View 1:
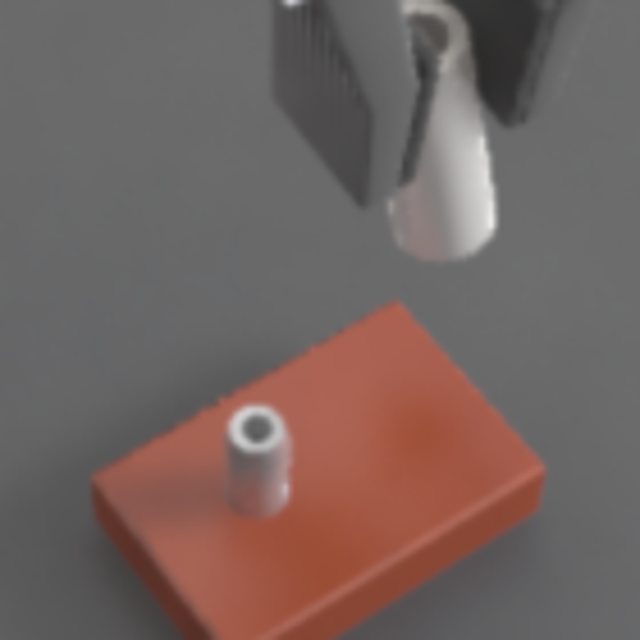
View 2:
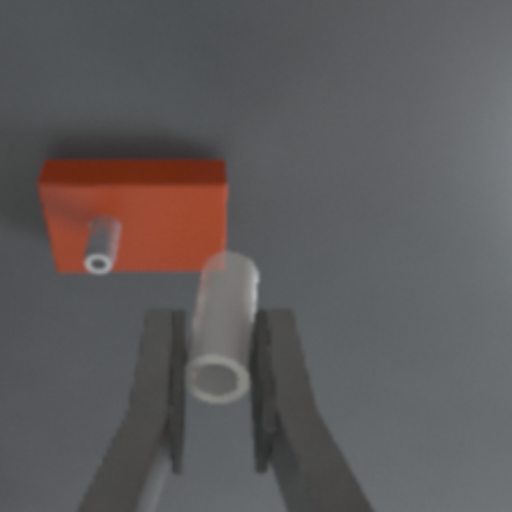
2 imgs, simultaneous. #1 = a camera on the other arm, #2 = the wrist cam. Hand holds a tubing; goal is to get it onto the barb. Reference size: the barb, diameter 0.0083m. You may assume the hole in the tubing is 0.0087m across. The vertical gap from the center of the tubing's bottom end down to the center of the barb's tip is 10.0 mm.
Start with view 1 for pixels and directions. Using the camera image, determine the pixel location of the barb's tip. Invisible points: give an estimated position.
(257,428)

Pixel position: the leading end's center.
(443,222)

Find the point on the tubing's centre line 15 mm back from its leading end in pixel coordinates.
(430,144)

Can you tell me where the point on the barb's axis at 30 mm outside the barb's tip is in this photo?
(259,286)

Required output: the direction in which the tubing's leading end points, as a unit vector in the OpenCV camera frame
[0.19, 0.61, 0.77]

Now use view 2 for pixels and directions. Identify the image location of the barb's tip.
(98,264)

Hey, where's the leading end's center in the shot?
(229,273)

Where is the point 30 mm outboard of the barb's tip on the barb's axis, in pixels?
(80,361)

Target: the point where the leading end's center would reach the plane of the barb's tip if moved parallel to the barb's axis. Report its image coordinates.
(228,244)

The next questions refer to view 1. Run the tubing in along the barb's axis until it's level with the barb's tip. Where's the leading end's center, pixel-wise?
(437,270)

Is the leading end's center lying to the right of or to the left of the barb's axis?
Right

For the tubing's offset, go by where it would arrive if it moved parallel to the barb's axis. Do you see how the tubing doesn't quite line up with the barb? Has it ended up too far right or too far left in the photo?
It's ended up too far right.

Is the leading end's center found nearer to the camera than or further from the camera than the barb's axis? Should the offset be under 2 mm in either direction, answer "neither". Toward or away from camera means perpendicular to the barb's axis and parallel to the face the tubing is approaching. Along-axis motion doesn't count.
Further

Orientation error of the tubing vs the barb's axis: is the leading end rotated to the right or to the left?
Right

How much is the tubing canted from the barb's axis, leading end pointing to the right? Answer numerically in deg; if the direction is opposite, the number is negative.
10.3
